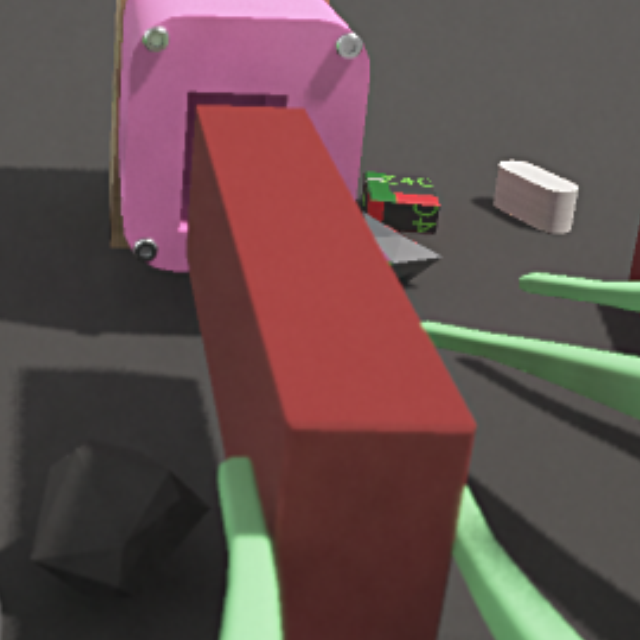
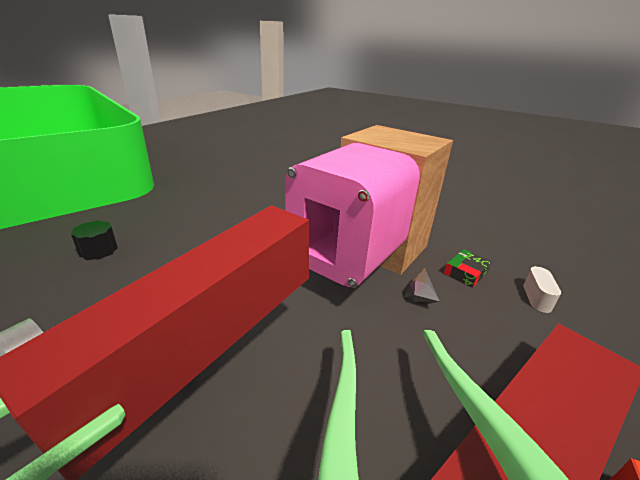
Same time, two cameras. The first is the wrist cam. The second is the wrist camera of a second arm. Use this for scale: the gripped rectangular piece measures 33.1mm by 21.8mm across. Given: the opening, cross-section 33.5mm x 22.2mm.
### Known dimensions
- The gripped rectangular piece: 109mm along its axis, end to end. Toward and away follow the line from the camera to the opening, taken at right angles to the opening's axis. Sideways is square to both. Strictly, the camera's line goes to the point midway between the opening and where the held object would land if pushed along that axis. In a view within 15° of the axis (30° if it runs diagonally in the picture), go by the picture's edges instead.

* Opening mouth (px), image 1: (232, 164)
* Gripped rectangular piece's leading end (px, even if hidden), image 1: (243, 181)
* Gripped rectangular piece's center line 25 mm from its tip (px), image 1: (261, 234)
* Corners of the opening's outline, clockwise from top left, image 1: (187, 91), (288, 94), (275, 234), (179, 231)
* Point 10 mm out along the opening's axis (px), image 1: (237, 179)
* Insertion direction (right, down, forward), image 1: [0.00, -0.32, 0.95]
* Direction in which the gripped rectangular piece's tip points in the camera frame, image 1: [-0.02, -0.36, 0.93]
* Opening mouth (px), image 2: (320, 232)
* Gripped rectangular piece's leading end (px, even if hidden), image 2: (291, 242)
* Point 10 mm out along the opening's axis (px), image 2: (308, 239)
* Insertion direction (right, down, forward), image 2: [0.60, -0.39, 0.70]
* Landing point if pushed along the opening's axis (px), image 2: (319, 224)
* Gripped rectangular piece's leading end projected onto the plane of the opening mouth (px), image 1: (231, 146)

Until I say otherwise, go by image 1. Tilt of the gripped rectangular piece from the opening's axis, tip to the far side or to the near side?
Near side

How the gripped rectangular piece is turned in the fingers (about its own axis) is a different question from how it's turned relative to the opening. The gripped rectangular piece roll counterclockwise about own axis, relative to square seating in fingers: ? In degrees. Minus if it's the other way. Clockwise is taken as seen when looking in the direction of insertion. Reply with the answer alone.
-2

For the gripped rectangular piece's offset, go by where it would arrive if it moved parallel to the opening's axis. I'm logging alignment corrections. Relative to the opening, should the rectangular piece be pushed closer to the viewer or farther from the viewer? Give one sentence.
It should be pushed farther from the viewer.

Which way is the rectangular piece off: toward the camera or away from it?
Toward the camera, 4.3 mm.

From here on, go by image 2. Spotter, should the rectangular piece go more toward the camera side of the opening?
No

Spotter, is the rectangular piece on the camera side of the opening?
Yes

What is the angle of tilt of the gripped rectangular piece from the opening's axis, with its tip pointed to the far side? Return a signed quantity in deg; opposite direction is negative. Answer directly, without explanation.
-1
